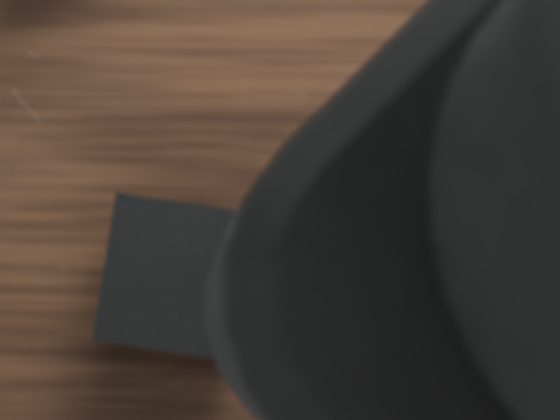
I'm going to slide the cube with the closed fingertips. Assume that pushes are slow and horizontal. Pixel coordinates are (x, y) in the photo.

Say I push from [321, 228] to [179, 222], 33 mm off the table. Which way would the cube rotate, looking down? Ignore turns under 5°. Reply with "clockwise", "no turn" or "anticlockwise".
anticlockwise
